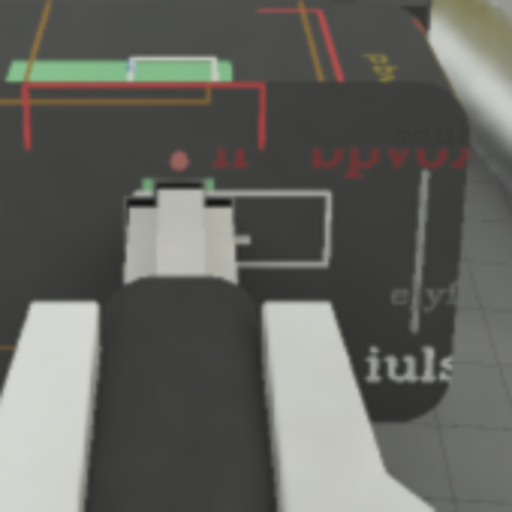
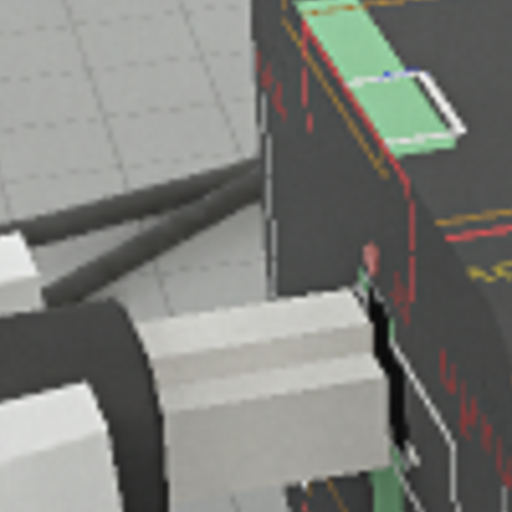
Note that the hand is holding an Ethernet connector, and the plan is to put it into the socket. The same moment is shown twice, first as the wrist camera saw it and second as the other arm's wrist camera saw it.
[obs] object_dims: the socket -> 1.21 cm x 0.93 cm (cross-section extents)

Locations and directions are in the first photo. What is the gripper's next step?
It's lined up and straight, so push it straight in.
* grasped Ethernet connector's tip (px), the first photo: (180, 230)
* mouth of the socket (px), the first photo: (179, 224)
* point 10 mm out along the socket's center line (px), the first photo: (178, 287)
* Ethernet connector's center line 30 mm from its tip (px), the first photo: (180, 466)
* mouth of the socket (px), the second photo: (381, 376)
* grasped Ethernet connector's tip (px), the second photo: (367, 380)
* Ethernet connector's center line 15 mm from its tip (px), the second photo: (142, 417)
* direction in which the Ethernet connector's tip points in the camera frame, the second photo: [0.97, -0.15, 0.21]
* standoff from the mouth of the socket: 1 mm
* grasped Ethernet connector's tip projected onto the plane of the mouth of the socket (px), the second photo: (382, 377)
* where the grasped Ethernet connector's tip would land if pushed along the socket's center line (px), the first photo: (180, 224)
